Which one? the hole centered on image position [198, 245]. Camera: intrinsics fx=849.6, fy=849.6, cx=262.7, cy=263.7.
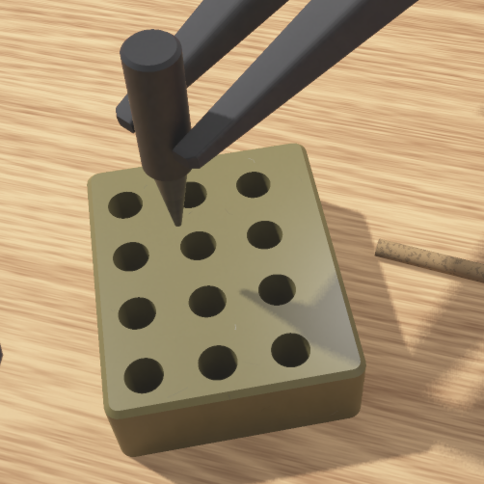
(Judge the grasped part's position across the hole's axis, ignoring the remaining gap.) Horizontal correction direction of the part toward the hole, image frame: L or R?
R

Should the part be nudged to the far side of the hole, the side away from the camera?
Yes

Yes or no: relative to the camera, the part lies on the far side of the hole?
No

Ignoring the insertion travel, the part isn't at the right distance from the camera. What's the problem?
It's too close to the camera.
